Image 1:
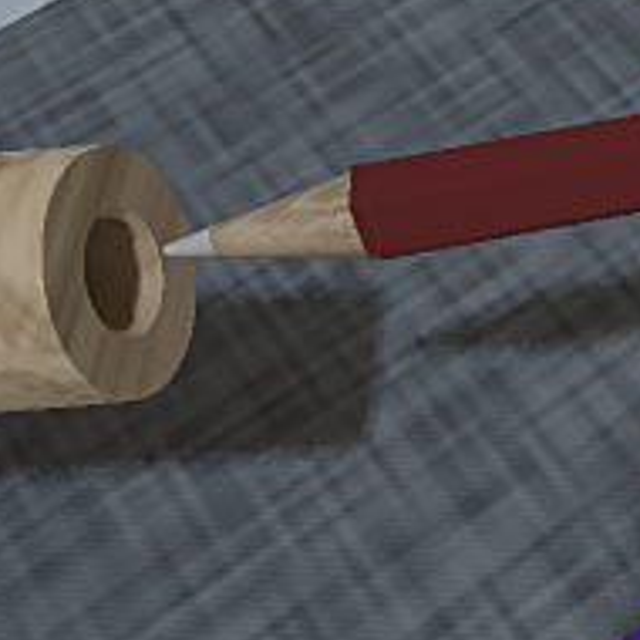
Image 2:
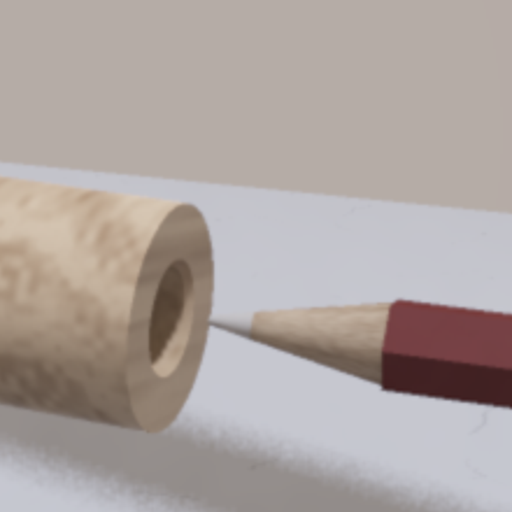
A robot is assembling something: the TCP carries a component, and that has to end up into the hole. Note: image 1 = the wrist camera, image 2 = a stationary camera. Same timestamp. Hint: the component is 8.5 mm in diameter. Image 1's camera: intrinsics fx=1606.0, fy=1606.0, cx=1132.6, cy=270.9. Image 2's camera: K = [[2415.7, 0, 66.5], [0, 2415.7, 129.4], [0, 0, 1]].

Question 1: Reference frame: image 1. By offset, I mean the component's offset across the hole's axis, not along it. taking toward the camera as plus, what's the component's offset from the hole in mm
-0.9 mm

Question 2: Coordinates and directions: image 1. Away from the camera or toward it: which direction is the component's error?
Away from the camera.

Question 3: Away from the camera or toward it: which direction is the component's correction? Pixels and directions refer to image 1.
Toward the camera.

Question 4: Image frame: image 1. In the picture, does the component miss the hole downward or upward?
It misses upward in the picture.

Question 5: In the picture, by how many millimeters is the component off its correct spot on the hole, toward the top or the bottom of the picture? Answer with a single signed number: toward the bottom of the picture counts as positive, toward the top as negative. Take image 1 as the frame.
-1.5 mm

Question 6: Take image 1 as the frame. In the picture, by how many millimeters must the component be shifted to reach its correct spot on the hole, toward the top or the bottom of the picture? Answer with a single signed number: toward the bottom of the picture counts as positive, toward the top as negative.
+1.5 mm

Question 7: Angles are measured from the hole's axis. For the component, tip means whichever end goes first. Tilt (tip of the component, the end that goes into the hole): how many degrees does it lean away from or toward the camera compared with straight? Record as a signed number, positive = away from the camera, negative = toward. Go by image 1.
-4°

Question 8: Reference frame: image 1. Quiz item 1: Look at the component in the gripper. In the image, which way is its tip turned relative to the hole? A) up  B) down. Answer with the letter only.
B

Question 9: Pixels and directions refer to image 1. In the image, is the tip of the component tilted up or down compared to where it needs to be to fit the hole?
down
